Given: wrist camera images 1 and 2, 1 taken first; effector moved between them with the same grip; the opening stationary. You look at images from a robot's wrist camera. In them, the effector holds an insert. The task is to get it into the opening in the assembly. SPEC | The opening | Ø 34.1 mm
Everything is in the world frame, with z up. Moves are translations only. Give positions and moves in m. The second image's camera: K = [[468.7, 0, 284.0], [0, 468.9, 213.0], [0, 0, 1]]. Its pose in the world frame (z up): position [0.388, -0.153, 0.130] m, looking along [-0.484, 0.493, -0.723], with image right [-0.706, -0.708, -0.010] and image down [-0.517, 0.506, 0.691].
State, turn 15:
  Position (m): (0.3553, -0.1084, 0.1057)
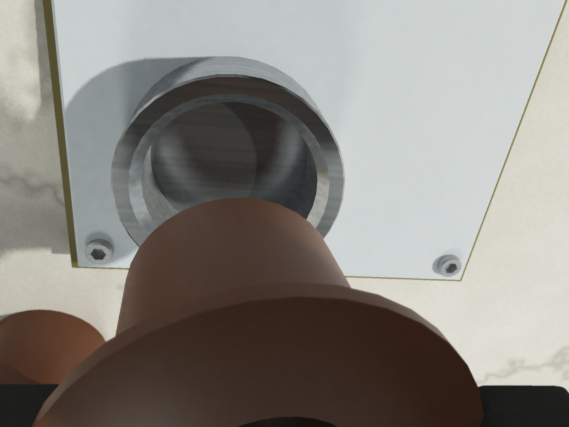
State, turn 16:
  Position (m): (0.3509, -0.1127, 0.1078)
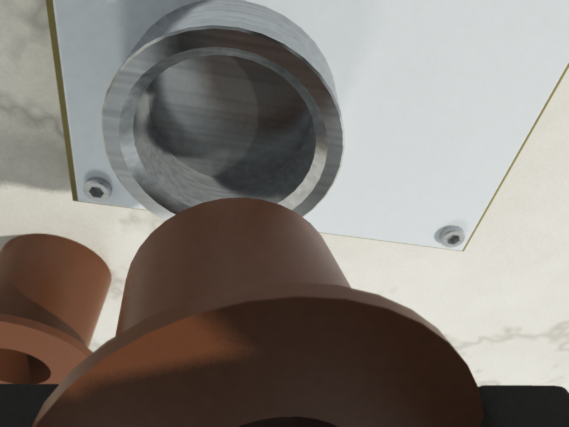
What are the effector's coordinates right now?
(0.3509, -0.1127, 0.1078)
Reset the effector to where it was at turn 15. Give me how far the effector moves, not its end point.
(0.0044, 0.0043, -0.0021)
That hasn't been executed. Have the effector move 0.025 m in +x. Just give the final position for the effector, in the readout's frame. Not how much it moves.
(0.3759, -0.1127, 0.1078)
